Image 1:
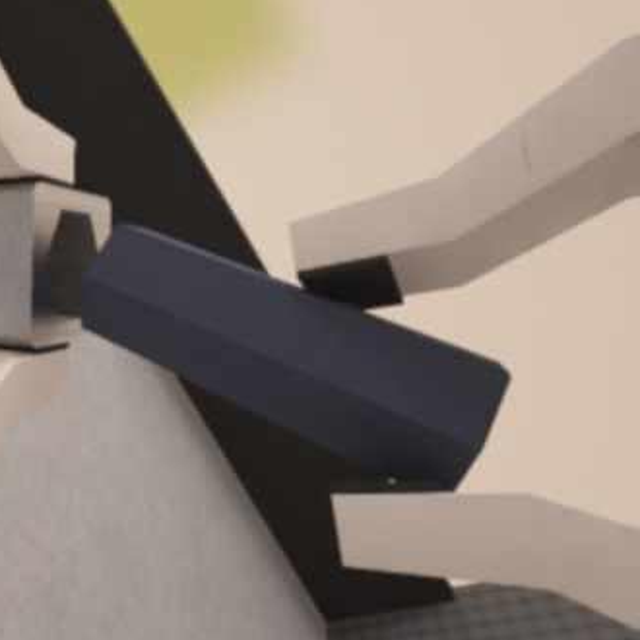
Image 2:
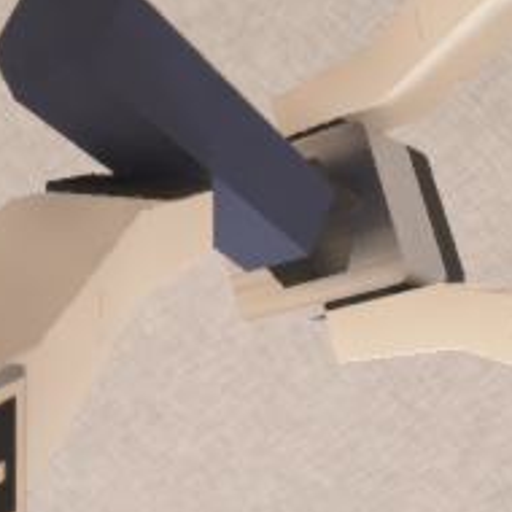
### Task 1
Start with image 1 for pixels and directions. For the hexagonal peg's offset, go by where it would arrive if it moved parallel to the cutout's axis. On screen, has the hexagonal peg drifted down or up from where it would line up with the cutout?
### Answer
Down
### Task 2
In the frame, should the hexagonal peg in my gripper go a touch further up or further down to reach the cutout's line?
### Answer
up
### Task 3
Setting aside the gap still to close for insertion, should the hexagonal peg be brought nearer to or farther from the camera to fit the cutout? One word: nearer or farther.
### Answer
nearer
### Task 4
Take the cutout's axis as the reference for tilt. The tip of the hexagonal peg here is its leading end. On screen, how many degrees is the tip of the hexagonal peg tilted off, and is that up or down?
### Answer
20°, up
